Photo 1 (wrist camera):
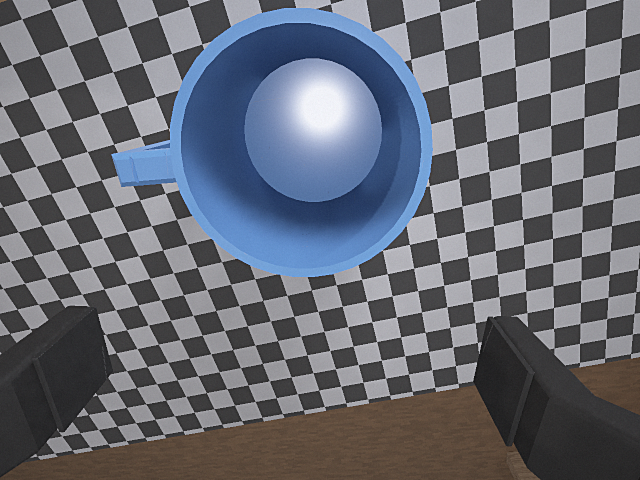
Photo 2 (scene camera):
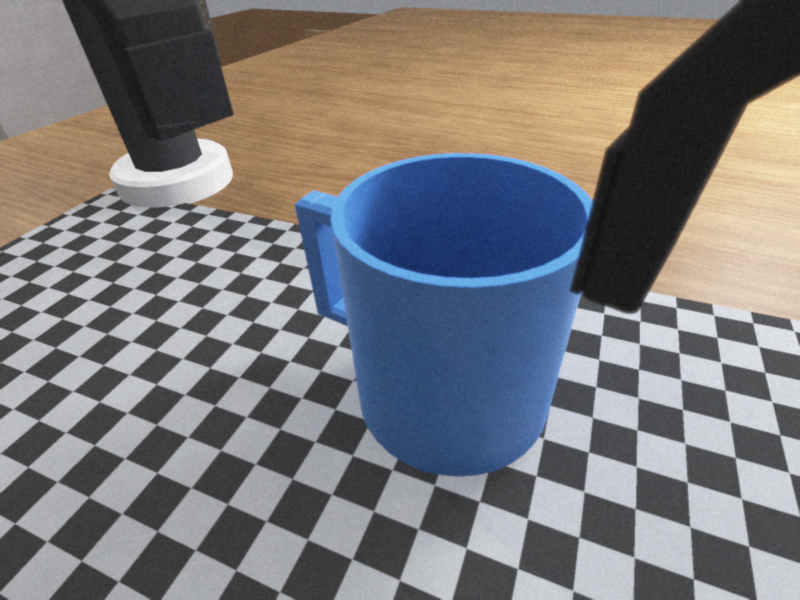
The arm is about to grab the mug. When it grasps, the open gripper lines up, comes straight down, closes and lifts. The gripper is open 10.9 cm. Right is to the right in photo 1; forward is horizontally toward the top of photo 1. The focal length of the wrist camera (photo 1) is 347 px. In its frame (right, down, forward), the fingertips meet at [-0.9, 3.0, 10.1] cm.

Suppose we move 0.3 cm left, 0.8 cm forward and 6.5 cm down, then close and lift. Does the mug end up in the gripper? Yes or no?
No
